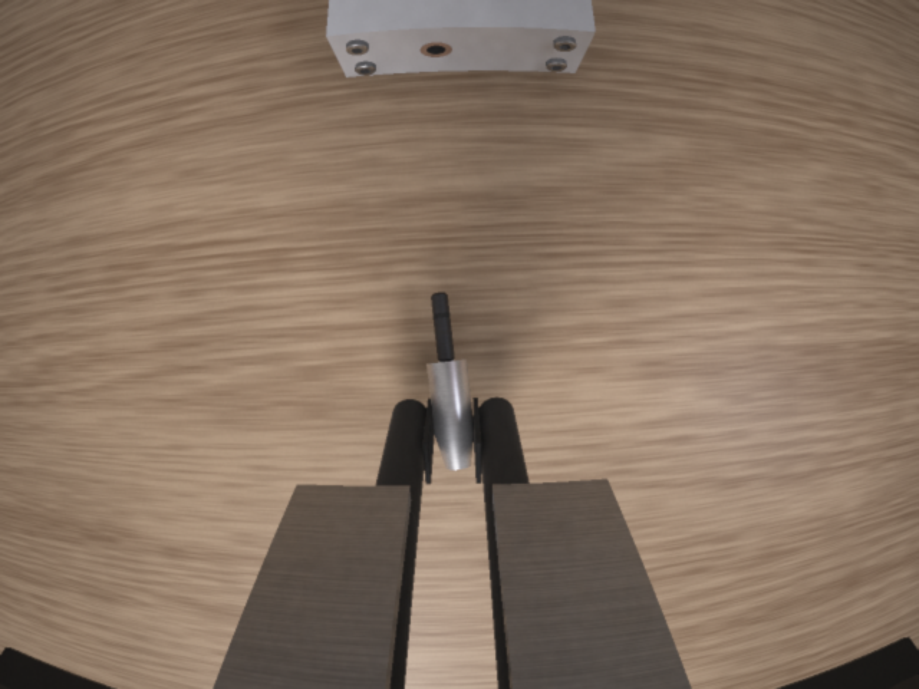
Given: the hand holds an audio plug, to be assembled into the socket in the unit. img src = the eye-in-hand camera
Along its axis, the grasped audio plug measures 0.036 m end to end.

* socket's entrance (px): [436, 49]
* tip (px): [439, 293]
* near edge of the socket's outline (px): [436, 45]
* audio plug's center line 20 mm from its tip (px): [449, 391]
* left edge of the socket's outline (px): [426, 50]
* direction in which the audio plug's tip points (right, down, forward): [-0.11, -0.99, 0.02]
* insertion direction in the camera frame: [-0.02, -1.00, -0.07]
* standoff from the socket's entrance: 53 mm
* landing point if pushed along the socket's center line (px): [435, 57]
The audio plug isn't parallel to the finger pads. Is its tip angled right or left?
left
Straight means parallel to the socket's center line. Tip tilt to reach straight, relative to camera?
5° toward the camera.
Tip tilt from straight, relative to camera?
5° away from the camera.
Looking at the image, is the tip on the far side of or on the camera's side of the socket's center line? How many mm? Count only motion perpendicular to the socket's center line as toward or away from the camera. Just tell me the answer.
3 mm to the far side
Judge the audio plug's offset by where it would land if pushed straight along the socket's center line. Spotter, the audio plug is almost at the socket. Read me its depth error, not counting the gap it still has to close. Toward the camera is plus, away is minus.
-3 mm
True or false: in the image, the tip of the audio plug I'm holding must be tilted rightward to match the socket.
True
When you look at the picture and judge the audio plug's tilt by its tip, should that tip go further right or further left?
The tip should go further right.
